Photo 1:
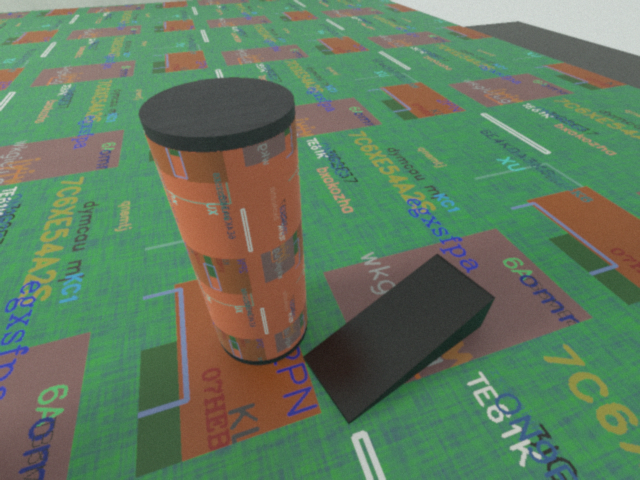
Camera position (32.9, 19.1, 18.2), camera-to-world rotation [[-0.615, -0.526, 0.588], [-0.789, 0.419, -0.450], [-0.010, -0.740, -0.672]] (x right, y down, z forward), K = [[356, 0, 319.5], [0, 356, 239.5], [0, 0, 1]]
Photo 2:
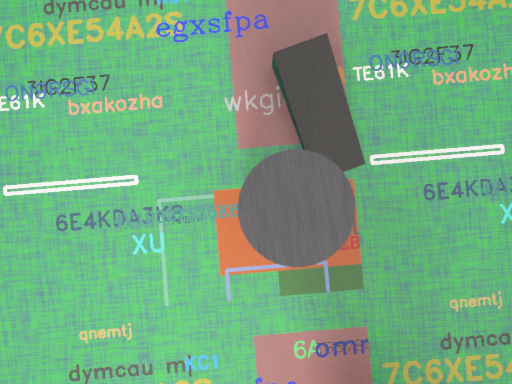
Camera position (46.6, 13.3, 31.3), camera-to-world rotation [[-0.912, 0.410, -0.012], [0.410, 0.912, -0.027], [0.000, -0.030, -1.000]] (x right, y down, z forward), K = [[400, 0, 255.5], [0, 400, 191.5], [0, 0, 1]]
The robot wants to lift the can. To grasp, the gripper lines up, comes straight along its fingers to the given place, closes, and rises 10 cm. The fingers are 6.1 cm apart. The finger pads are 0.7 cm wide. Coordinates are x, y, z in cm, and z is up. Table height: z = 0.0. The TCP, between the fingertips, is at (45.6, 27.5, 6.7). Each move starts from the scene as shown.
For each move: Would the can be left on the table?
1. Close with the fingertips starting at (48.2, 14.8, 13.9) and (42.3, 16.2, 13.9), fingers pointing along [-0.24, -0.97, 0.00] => Yes.
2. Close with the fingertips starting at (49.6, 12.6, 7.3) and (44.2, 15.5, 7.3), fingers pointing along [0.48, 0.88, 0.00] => Yes.
